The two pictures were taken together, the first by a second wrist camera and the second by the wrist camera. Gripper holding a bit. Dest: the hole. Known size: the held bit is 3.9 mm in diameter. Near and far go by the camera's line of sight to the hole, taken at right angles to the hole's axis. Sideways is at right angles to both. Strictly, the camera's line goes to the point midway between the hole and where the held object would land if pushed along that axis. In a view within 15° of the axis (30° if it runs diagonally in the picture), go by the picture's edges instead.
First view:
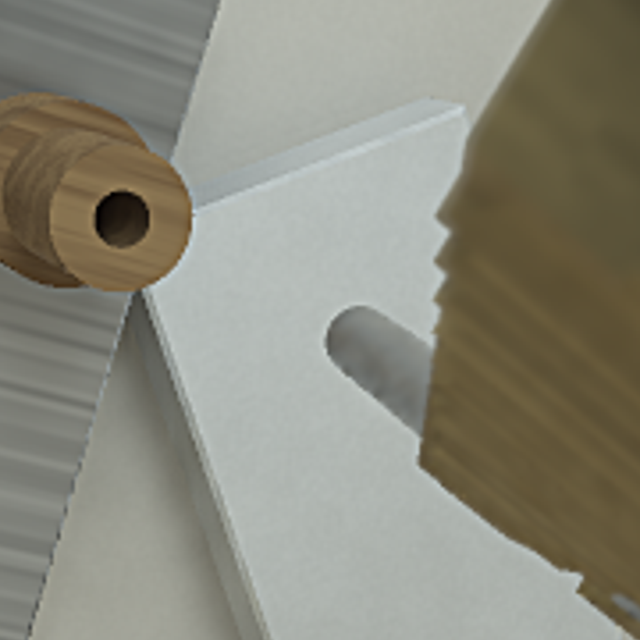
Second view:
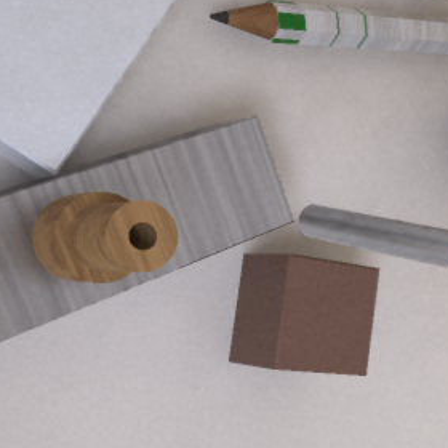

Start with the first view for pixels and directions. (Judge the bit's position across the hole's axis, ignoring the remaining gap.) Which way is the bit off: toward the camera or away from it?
Away from the camera, 1 mm.
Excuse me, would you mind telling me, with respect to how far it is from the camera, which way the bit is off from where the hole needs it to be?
Too far from the camera
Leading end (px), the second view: (310, 220)
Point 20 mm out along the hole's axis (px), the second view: (203, 234)
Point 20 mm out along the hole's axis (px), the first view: (202, 256)
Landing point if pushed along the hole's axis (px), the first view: (132, 233)
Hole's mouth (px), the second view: (143, 236)
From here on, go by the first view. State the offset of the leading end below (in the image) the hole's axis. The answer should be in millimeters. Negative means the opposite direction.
1
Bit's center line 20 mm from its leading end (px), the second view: (426, 244)
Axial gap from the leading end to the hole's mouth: 47 mm
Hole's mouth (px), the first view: (122, 219)
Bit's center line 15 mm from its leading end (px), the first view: (418, 384)
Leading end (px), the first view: (358, 339)
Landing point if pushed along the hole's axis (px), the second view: (145, 227)
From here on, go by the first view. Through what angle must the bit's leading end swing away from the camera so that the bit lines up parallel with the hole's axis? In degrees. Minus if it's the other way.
-9
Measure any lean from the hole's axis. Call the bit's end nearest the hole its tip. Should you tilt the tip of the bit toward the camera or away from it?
toward
